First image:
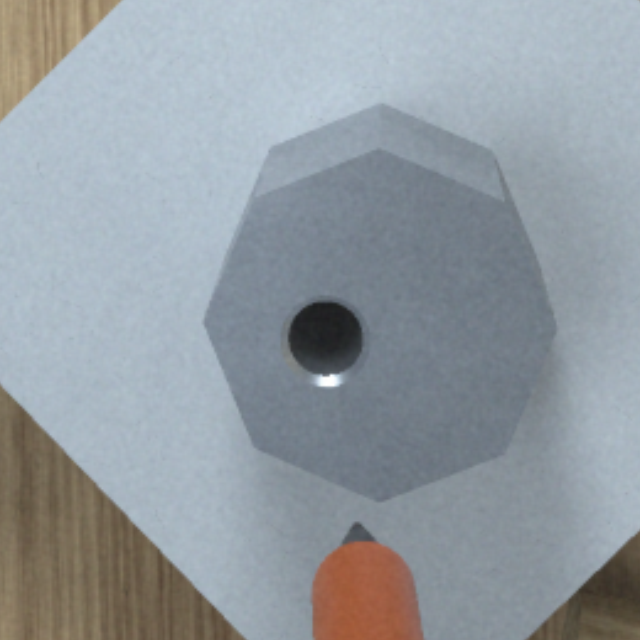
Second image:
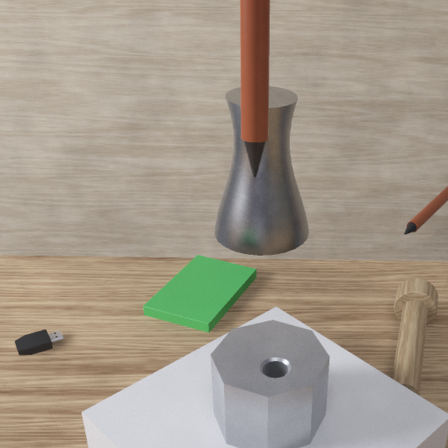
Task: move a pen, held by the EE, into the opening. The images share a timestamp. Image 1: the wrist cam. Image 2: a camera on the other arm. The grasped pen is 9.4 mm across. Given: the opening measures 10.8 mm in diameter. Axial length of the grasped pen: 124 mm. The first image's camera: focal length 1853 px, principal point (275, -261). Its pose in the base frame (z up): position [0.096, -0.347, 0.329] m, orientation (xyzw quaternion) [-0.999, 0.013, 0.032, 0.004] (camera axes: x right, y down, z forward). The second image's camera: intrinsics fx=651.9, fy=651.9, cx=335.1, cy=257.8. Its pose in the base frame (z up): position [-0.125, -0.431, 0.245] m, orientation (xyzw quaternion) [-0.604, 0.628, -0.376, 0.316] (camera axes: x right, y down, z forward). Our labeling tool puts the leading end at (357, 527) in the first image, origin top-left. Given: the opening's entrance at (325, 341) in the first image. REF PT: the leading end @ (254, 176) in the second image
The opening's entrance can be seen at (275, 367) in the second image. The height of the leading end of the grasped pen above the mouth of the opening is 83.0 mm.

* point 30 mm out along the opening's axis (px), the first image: (316, 416)
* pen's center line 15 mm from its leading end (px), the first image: (364, 597)
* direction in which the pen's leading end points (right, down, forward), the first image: [0.00, 0.00, 1.00]
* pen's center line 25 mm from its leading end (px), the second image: (254, 107)
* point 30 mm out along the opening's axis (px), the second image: (276, 308)
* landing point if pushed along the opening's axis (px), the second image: (256, 357)
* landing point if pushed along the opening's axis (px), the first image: (369, 283)
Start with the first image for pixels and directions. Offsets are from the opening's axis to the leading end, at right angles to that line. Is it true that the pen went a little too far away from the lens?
No
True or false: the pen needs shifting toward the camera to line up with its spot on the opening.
False
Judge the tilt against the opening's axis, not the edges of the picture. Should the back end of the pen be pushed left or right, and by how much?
Left, 4°
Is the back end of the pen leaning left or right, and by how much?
Right, 4°
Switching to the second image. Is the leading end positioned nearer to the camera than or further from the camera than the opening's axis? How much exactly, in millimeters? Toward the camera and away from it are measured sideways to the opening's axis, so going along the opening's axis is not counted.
6.6 mm further
